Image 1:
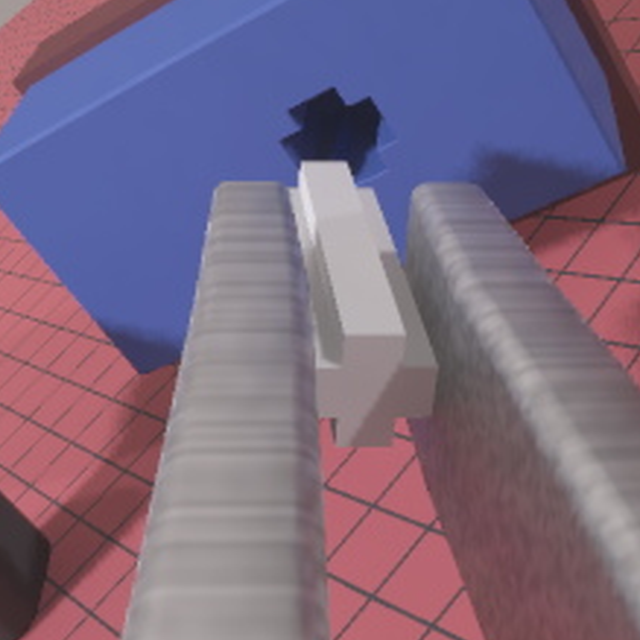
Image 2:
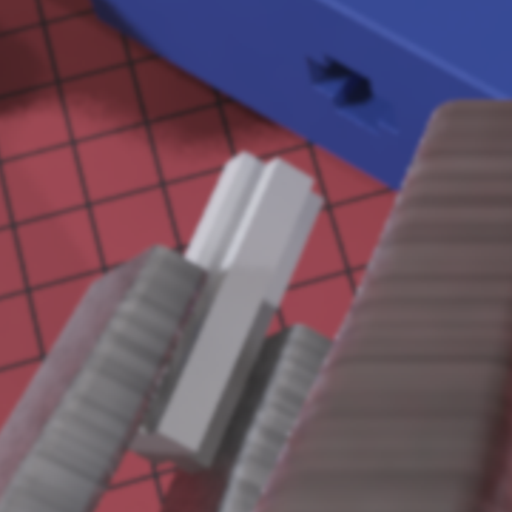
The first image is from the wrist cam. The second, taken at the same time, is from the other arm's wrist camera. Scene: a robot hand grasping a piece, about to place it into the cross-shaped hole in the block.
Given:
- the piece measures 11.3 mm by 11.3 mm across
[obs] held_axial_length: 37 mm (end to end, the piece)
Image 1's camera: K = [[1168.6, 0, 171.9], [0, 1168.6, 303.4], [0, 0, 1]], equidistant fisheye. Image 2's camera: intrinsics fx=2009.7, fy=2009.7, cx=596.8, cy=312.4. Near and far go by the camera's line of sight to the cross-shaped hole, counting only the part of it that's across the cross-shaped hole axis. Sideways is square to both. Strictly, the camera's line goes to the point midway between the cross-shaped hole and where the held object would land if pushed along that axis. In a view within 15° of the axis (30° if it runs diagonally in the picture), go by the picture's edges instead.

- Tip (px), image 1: (321, 209)
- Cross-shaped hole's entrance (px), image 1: (338, 140)
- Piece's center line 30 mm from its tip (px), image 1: (358, 350)
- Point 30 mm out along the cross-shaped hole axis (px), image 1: (309, 285)
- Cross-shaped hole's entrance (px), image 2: (352, 95)
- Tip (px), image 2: (276, 181)
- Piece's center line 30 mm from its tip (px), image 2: (181, 396)
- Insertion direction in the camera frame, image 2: [0.54, -0.76, 0.37]
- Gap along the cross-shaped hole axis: 15.0 mm
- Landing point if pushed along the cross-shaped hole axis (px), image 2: (347, 93)
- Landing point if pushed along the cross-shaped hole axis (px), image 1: (334, 143)
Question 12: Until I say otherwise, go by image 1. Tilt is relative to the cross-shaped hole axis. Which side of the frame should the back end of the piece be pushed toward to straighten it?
Left
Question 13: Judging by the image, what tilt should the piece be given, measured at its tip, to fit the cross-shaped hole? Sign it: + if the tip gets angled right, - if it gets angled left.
11°
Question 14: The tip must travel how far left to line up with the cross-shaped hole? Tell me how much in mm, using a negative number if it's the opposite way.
-0.4
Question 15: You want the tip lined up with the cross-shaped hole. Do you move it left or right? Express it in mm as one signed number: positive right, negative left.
0.4
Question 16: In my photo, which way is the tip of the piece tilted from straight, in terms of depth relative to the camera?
Away from the camera
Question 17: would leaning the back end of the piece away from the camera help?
yes
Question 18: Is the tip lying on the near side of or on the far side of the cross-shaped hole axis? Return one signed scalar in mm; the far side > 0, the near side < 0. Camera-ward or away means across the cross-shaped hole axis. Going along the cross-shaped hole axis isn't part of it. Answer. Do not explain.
0.5
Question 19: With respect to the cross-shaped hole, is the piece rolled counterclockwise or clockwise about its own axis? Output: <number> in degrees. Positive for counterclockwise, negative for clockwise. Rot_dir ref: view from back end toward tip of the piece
-35
